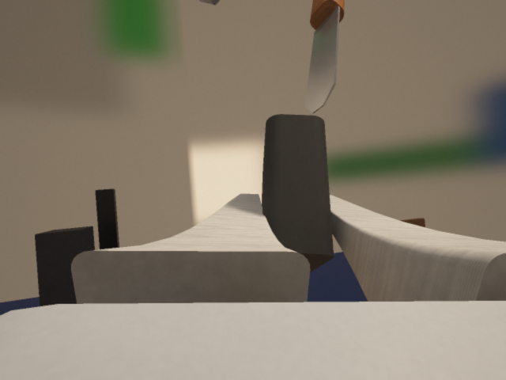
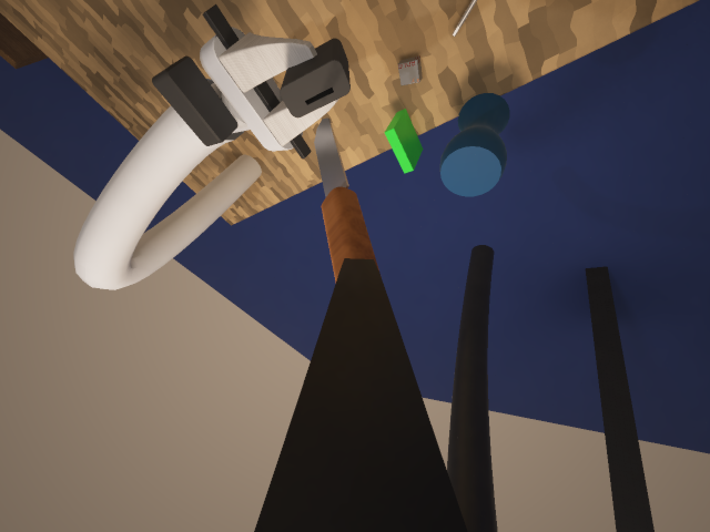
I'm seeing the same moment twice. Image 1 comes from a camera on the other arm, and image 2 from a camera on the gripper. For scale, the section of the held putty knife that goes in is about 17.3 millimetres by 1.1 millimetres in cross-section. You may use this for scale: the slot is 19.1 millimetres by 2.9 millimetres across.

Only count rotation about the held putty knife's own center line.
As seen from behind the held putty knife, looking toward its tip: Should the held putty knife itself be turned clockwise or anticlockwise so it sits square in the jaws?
Anticlockwise
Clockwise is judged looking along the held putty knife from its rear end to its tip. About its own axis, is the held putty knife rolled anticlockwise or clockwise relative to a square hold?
Clockwise
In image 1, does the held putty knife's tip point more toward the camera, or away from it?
Toward
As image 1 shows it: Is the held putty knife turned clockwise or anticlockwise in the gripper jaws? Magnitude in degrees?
Anticlockwise, 31°
